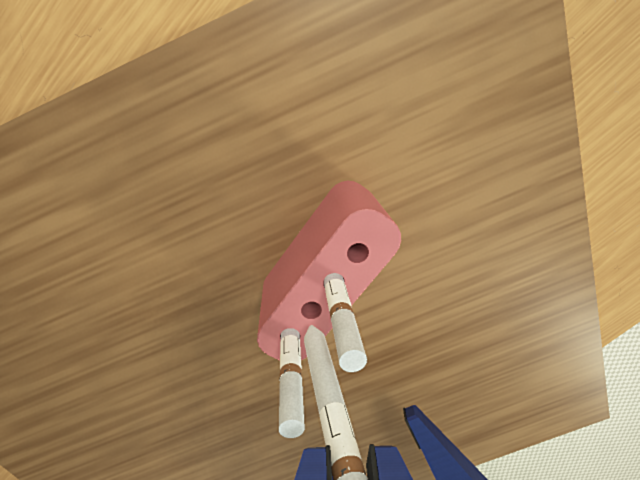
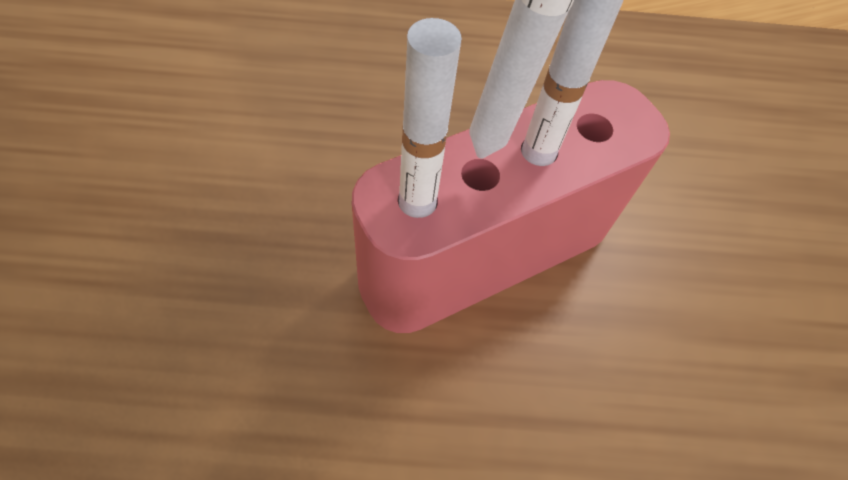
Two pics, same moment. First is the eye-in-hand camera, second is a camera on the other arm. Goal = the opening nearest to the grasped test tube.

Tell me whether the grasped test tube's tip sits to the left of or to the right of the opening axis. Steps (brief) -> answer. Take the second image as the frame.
Tip at (480, 154), opening at (480, 174)
Gap along the axis ≈ 9.8 mm
Pushed straight in, it lands at (474, 179)
Its miss has a component of 4.5 px left
Scale that way ≈ 4.11 px/mm
Offset = 4.5 / 4.11 = 1.1 mm
=> left
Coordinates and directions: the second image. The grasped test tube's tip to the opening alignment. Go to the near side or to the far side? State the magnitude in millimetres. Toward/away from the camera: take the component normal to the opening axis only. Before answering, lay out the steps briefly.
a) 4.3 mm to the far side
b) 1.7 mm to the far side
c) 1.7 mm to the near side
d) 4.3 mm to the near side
The second image: tip at (480, 154), opening at (480, 174)
The first image: tip at (311, 327), opening at (311, 310)
Let g be the gap along the axis, d the offset away from the second image's camera, and s the offset to the right in the second image
s ≈ -1.1 mm
In the second image it looks 4.4 mm out along the axis: 0.59 g + 0.81 d + 0.01 s = 4.4
In the first image it looks 7.1 mm out along the axis: 0.57 g - 0.82 d - 0.11 s = 7.1
Solving: g = 9.8 mm, d = -1.7 mm
=> b
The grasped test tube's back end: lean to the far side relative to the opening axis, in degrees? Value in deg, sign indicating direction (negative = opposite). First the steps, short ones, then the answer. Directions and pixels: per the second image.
If it were straight, the grasped test tube would be seen about 38° from end-on
It's seen about 37° from end-on
Its back end leans 38 - 37 = 1° to the near side, so its tip points to the far side
=> -1
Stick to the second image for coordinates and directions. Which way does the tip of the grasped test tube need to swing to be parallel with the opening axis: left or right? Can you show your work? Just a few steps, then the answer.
Tip at (480, 154)
30 mm back along its center line: (518, 61)
If it were straight, that would be at (505, 55)
The difference has a component of 14.7 px right
At about 5.47 px/mm, that's 14.7 / 5.47 = 2.7 mm
Its back end leans asin(2.7 / 30) = 5° that way, so its tip points left
=> right
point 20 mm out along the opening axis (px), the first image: (314, 338)
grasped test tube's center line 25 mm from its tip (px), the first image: (321, 368)
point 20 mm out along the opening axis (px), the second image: (494, 120)
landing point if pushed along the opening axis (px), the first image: (309, 314)
